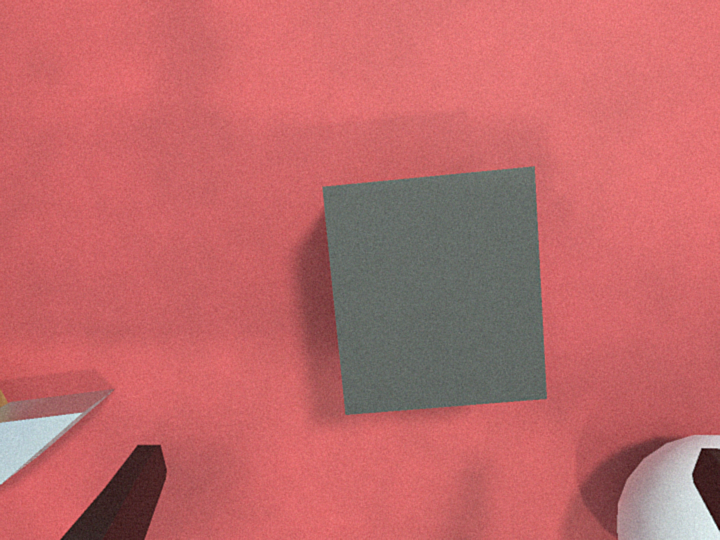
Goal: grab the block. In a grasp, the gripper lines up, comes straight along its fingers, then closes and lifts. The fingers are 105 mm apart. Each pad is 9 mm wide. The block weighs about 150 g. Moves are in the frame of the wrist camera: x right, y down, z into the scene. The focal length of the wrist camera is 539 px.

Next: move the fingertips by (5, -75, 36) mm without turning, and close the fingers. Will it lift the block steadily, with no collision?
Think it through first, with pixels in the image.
Open fingertips: (233, 130) and (630, 126)
Their height above the table: 43 mm
Way in: clear.
Between the pads: nothing. They close 3 mm to the side of it.
Answer: No.

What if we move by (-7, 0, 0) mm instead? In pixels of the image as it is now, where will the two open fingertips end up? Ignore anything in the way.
(130, 457) and (661, 461)

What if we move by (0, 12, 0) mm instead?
(163, 515) and (696, 521)

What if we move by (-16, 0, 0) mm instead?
(86, 457) and (616, 461)

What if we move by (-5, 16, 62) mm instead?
(219, 439) and (556, 441)

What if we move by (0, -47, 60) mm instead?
(233, 240) and (574, 238)
